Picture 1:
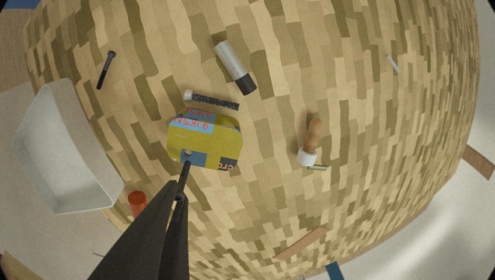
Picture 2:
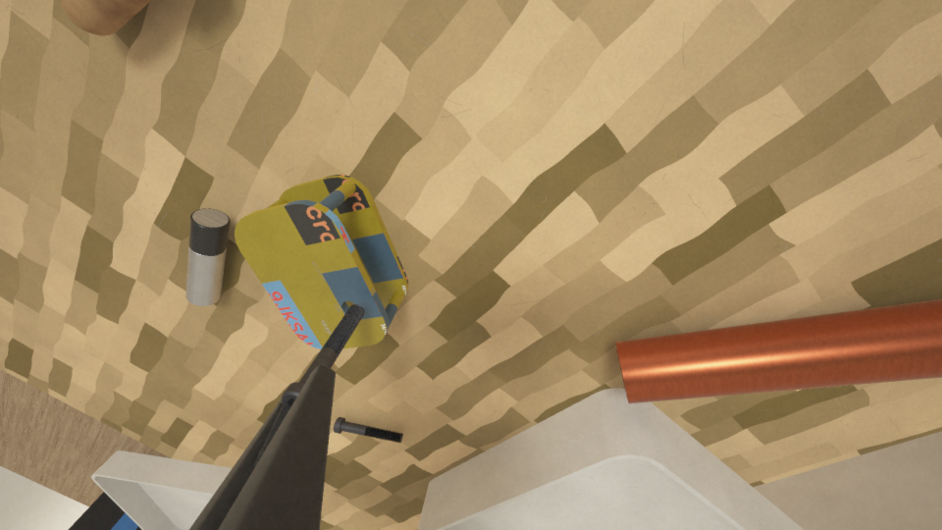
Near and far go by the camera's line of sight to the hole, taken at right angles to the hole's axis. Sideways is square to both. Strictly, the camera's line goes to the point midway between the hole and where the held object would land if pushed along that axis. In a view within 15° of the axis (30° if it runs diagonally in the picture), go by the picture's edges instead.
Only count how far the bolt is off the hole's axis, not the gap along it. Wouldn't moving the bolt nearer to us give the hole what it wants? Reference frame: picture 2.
No

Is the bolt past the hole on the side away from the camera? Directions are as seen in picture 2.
No

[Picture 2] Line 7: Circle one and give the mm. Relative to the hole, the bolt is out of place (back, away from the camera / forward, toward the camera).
Forward, toward the camera, 6.3 mm

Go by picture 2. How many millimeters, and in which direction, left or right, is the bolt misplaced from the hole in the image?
2.9 mm, right

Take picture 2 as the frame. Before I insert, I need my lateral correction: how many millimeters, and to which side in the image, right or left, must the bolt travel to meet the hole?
2.9 mm, left
